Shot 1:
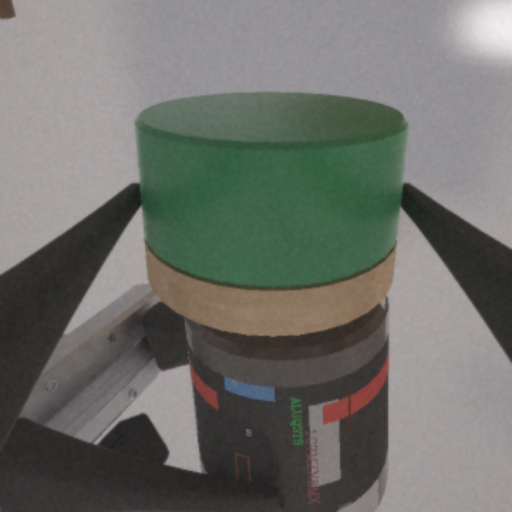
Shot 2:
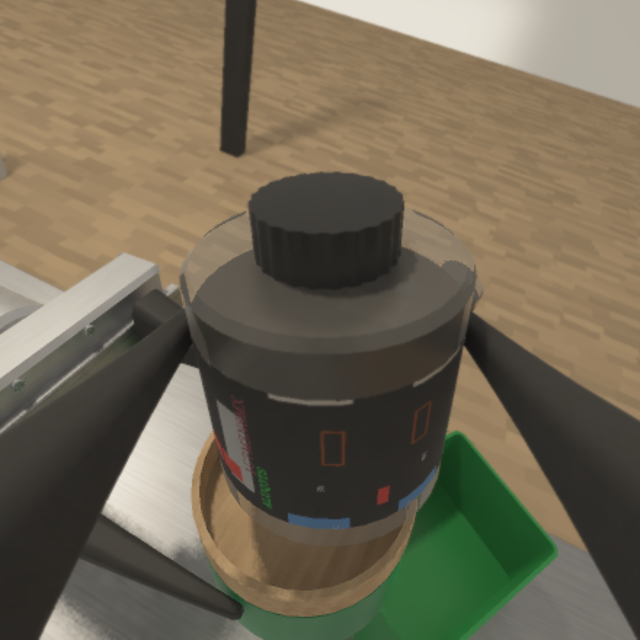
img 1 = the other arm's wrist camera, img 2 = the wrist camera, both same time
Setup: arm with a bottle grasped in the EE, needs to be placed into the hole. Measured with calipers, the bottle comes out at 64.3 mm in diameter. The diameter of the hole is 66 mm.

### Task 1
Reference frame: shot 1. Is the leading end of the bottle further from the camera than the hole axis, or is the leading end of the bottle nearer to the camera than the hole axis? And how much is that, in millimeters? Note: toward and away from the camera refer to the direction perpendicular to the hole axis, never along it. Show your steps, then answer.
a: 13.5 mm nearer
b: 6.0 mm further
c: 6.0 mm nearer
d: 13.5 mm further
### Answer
Shot 1: leading end at (284, 289), hole at (269, 257)
Shot 2: leading end at (330, 439), hole at (305, 470)
Let g be the gap along the axis, d the offset away from shot 1's camera, and s the offset to the right in shot 1
s ≈ 4.7 mm
In shot 1 it looks 9.9 mm out along the axis: 0.87 g - 0.49 d + 0.01 s = 9.9
In shot 2 it looks 7.5 mm across the axis (right is positive): 0.9 d + 0.44 s = 7.5
Solving: g = 14.7 mm, d = 6.0 mm
=> b
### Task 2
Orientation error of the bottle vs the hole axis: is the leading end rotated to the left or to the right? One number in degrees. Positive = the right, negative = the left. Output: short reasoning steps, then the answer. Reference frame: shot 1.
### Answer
Leading end at (284, 289)
50 mm back along its center line: (291, 421)
If it were straight, that would be at (281, 412)
The difference has a component of 9.3 px to the right
At about 2.87 px/mm, that's 9.3 / 2.87 = 3.2 mm
Its back end leans asin(3.2 / 50) = 4° that way, so its leading end points to the left
=> -4
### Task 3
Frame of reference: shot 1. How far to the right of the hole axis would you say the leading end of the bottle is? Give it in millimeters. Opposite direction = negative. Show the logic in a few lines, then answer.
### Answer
Leading end at (284, 289), hole at (269, 257)
Gap along the axis ≈ 14.6 mm
Pushed straight in, it lands at (285, 248)
Its miss has a component of 15.5 px to the right
Scale that way ≈ 3.29 px/mm
Offset = 15.5 / 3.29 = 4.7 mm
=> 4.7
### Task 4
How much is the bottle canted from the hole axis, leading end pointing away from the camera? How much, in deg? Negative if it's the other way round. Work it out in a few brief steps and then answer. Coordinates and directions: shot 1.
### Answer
Leading end at (284, 289)
50 mm back along its center line: (291, 421)
If it were straight, that would be at (281, 412)
The difference has a component of 8.6 px nearer to the camera
At about 2.41 px/mm, that's 8.6 / 2.41 = 3.6 mm
Its back end leans asin(3.6 / 50) = 4° that way, so its leading end points further from the camera
=> 4
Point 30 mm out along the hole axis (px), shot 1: (268, 341)
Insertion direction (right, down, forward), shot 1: [0.00, -0.96, -0.30]
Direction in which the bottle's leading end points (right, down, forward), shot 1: [-0.06, -0.97, -0.22]
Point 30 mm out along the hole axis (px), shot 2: (305, 413)
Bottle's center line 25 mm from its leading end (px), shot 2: (329, 379)
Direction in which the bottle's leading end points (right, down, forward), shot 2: [0.02, 0.84, 0.55]
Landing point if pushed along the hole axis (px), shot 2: (329, 465)
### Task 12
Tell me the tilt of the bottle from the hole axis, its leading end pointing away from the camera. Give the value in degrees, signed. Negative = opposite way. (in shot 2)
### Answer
-5
